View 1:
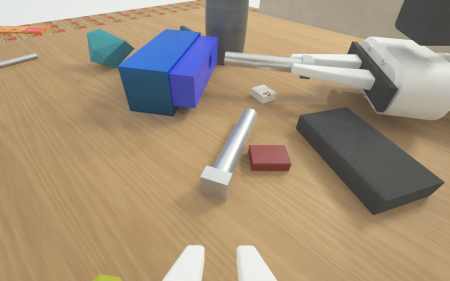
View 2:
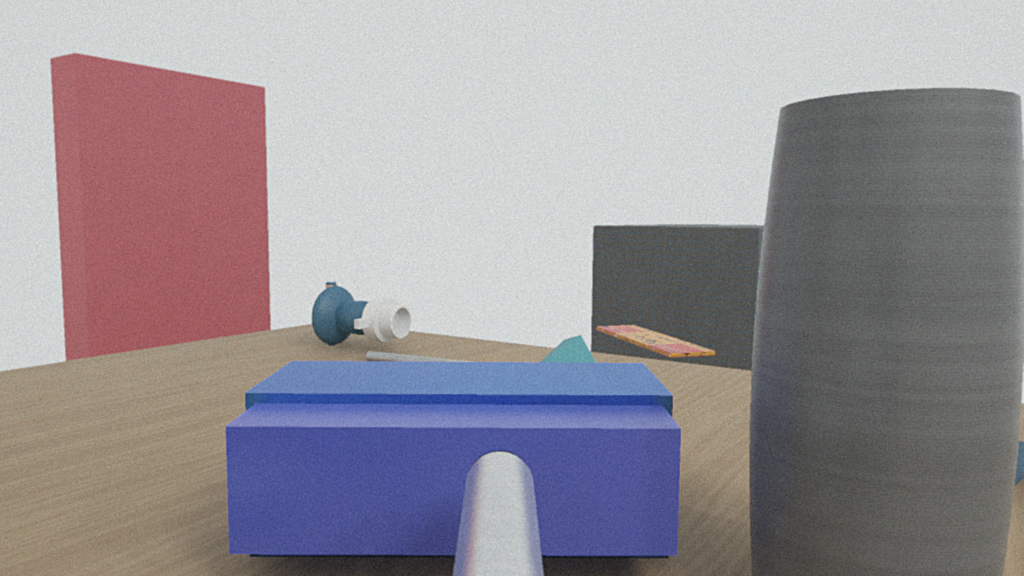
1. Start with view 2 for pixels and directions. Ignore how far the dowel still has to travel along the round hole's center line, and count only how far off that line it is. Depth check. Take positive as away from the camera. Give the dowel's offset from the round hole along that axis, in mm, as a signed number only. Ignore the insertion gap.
-5.3
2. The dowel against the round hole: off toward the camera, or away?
toward the camera
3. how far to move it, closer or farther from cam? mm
farther, 5.3 mm
